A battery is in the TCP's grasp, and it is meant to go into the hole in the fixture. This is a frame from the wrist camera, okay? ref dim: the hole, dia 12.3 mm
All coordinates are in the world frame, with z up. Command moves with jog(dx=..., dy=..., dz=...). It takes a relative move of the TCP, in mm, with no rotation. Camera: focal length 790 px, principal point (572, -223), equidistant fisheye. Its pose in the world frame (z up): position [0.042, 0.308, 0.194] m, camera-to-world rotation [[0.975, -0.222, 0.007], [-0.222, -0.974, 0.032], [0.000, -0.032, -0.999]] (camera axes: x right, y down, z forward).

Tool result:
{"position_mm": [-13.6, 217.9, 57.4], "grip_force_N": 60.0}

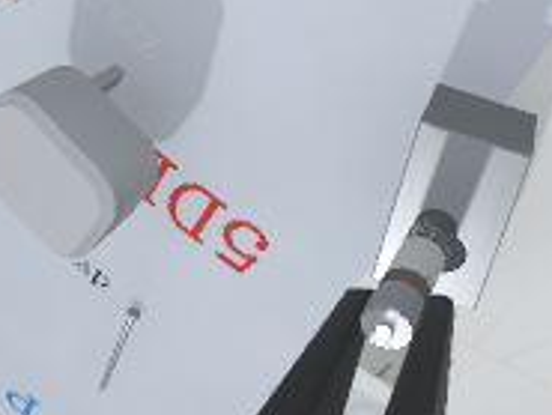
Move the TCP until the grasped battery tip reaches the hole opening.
jog(dx=-1.2, dy=-7.7, dz=-0.5)
